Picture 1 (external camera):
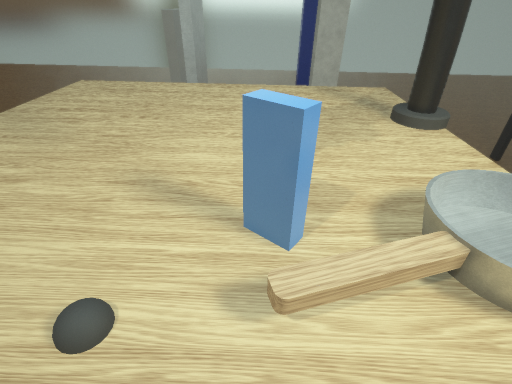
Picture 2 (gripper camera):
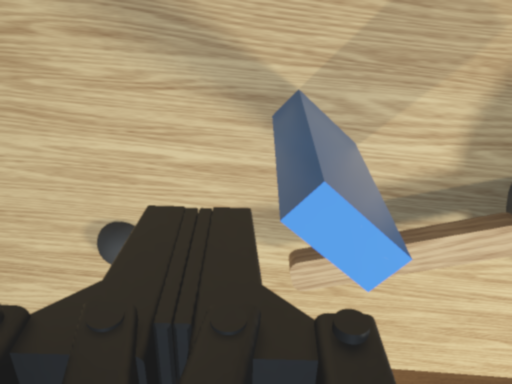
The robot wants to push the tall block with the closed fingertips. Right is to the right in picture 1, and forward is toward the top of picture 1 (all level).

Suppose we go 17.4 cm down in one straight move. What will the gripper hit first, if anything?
The tall block
